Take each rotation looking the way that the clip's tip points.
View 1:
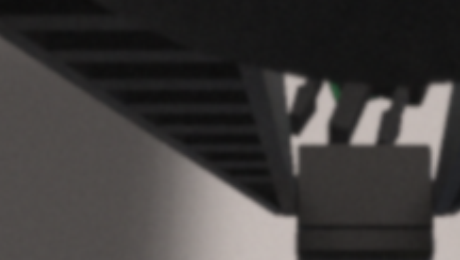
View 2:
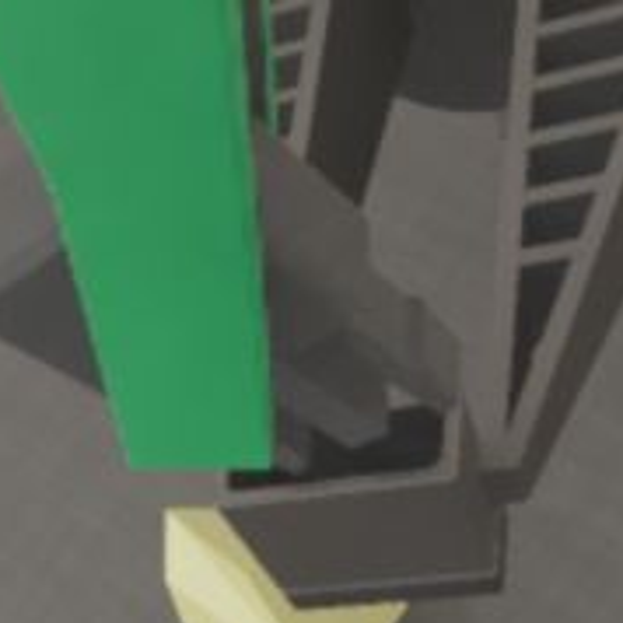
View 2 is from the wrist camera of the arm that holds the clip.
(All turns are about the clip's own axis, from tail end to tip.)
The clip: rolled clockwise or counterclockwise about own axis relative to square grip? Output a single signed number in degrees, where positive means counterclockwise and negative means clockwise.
-10

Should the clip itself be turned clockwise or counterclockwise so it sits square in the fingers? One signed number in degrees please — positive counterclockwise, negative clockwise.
10
